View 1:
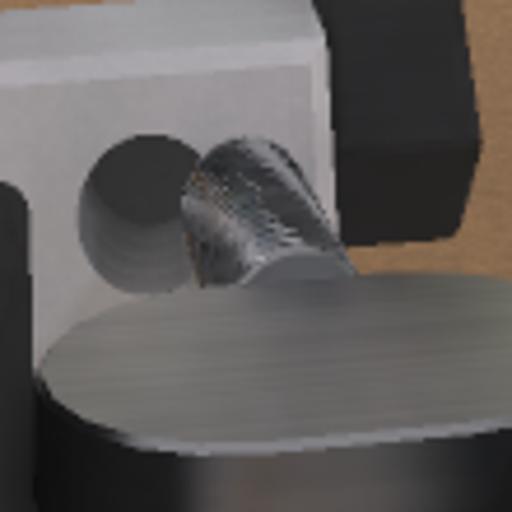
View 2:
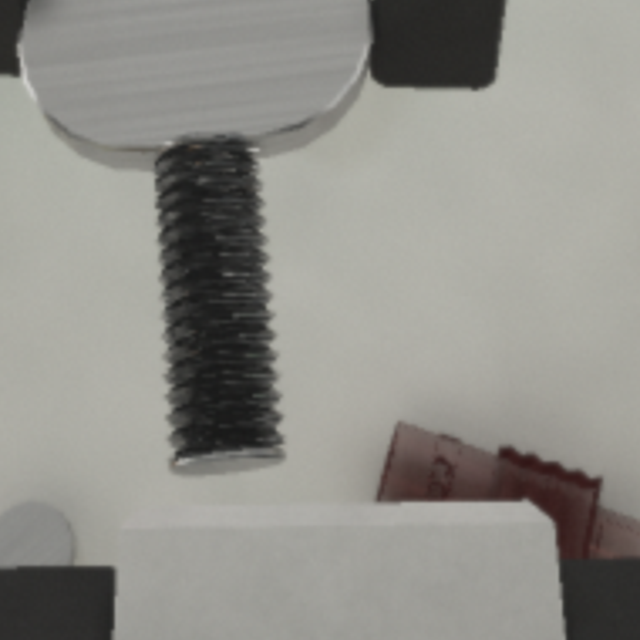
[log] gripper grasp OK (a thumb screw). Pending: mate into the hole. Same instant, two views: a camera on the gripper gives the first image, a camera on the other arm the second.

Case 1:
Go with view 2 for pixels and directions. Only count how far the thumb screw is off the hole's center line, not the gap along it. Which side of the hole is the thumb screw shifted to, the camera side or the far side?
The camera side, 0.6 mm.
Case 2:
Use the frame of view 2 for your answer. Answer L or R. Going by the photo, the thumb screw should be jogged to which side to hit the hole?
R
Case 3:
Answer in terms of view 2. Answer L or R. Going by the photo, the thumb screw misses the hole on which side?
L
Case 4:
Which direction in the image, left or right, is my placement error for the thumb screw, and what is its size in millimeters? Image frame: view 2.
Left, 5.8 mm
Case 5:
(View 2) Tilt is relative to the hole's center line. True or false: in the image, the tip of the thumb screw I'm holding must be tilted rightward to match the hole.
False
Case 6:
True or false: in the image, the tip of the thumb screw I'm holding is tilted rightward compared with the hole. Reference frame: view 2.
True
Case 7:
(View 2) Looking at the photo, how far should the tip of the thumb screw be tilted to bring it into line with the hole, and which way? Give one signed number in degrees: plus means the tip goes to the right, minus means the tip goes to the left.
-5.4°
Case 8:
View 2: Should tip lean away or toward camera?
away
